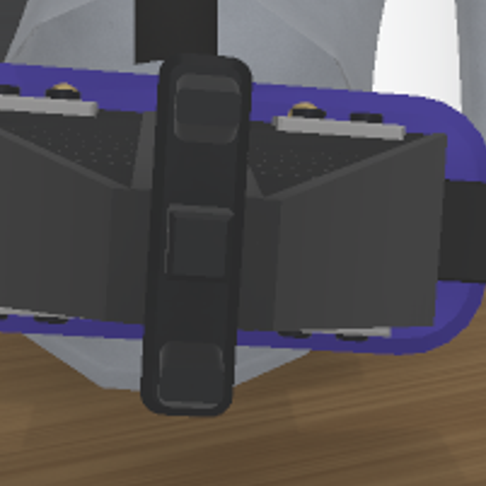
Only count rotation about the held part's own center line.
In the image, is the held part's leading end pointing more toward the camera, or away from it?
Toward
